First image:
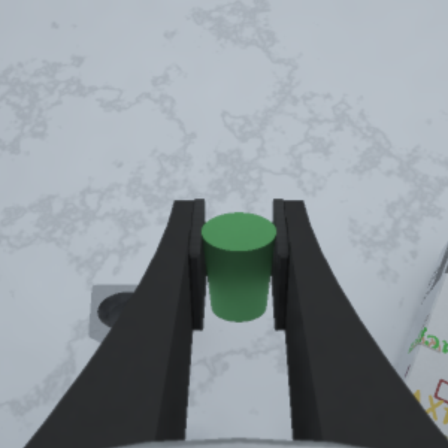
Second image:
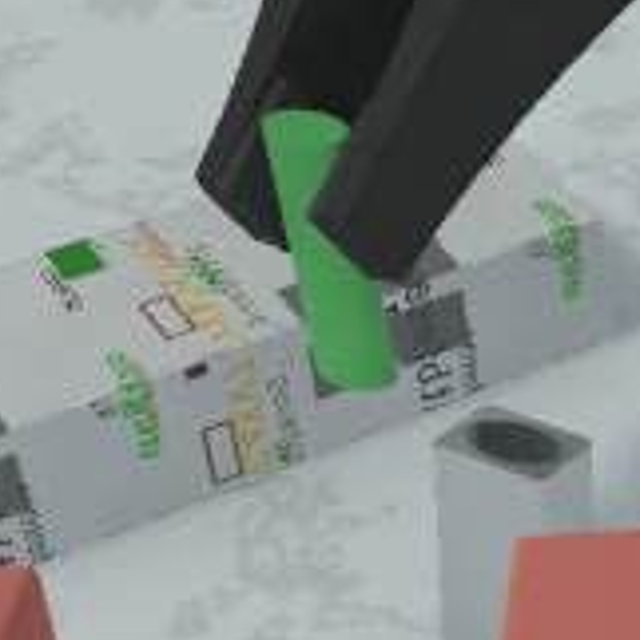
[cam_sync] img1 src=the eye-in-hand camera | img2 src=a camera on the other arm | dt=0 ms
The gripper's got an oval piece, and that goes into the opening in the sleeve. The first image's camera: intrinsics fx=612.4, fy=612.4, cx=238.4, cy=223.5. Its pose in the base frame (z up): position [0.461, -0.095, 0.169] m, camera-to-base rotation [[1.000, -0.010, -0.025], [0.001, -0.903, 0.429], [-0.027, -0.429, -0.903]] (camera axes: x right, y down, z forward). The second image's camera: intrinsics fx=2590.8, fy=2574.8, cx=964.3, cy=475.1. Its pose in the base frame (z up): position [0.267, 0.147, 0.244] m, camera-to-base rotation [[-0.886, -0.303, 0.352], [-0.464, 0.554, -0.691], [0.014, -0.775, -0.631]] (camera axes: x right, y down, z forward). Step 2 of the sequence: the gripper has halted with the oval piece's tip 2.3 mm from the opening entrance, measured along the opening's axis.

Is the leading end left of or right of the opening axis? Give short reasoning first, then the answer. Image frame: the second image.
Leading end at (356, 371), opening at (513, 441)
Gap along the axis ≈ 2.3 mm
Pushed straight in, it lands at (357, 387)
Its miss has a component of 153.5 px left
Scale that way ≈ 7.99 px/mm
Offset = 153.5 / 7.99 = 19.2 mm
Answer: left
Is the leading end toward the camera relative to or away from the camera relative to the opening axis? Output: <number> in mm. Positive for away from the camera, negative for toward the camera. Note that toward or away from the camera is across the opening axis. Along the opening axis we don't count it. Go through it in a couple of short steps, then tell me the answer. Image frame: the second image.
The second image: leading end at (356, 371), opening at (513, 441)
The first image: leading end at (238, 306), opening at (128, 311)
Let g be the gap along the axis, d the offset away from the second image's camera, and s the offset to the right in the second image
s ≈ -19.2 mm
In the second image it looks 9.4 mm out along the axis: 0.85 g + 0.53 d + 0.02 s = 9.4
In the first image it looks -17.0 mm out along the axis: 0.26 g - 0.94 d + 0.2 s = -17.0
Solving: g = 2.4 mm, d = 14.7 mm
Answer: +14.7
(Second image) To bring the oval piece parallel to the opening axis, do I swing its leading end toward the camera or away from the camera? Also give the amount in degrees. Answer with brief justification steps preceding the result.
If it were straight, the oval piece would be seen about 60° from end-on
It's seen about 54° from end-on
Its back end leans 60 - 54 = 6° toward the camera, so its leading end points away from the camera
Answer: toward, 6 deg
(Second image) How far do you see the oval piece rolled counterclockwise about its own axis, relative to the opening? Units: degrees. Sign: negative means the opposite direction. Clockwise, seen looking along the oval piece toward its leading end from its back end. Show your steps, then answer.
Across its leading end, its midline runs from (320, 360) to (393, 384)
Matched to the opening, that would run from (320, 360) to (393, 384)
So it's rolled about 0°
Answer: 0
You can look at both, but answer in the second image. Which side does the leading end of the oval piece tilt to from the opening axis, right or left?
right
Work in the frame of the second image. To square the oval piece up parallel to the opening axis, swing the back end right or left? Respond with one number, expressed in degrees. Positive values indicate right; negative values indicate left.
+7
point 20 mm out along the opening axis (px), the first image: (107, 292)
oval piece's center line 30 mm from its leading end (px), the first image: (238, 249)
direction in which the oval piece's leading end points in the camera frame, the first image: [0.00, 0.45, 0.89]
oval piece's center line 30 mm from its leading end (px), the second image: (315, 176)
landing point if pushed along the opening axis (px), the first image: (239, 308)
